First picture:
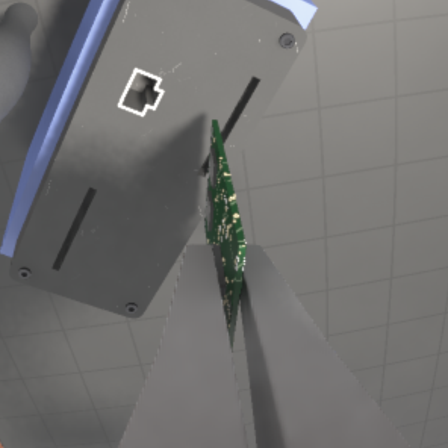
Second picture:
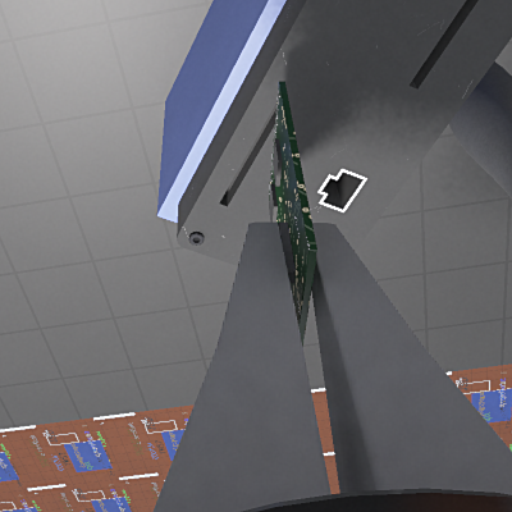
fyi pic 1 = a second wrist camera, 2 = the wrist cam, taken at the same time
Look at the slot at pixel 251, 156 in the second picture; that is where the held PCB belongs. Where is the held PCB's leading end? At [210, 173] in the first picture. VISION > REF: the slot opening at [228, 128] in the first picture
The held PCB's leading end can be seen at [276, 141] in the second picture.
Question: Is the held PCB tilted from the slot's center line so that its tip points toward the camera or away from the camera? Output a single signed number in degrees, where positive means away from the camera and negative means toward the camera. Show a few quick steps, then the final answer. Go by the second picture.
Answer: If it were straight, the held PCB would be seen about 33° from end-on
It's seen about 35° from end-on
Its rear end leans 35 - 33 = 2° away from the camera, so its tip points toward the camera
=> -2
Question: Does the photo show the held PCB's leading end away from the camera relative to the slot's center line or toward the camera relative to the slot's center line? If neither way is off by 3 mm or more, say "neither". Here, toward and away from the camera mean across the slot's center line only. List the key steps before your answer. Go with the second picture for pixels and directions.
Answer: The second picture: tip at [276, 141], slot at [251, 156]
The first picture: tip at [210, 173], slot at [228, 128]
Let g be the gap along the axis, d the offset away from the second picture's camera, and s the offset to the right in the second picture
s ≈ 7.3 mm
In the second picture it looks -3.3 mm out along the axis: 0.55 g + 0.83 d - 0.03 s = -3.3
In the first picture it looks 12.1 mm out along the axis: 0.48 g - 0.87 d - 0.11 s = 12.1
Solving: g = 9.2 mm, d = -9.8 mm
=> toward
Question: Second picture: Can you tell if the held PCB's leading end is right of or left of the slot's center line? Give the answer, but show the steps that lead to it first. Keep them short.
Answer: Tip at [276, 141], slot at [251, 156]
Gap along the axis ≈ 9.1 mm
Pushed straight in, it lands at [273, 123]
Its miss has a component of 26.3 px right
Scale that way ≈ 3.6 px/mm
Offset = 26.3 / 3.6 = 7.3 mm
=> right
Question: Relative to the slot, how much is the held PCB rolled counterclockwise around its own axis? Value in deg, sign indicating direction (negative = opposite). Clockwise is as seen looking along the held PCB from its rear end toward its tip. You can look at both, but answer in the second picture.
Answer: 23
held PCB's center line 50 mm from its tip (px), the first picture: [228, 277]
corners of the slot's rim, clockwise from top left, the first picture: [252, 75], [260, 79], [204, 177], [197, 174]
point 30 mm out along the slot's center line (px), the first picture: [240, 180]
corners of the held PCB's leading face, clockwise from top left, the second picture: [278, 80], [285, 80], [274, 195], [268, 195]
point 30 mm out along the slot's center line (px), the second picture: [258, 222]
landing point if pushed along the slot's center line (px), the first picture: [207, 158]
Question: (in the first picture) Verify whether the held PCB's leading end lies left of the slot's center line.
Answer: yes
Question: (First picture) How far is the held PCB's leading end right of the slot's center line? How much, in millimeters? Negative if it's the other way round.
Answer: -8.0
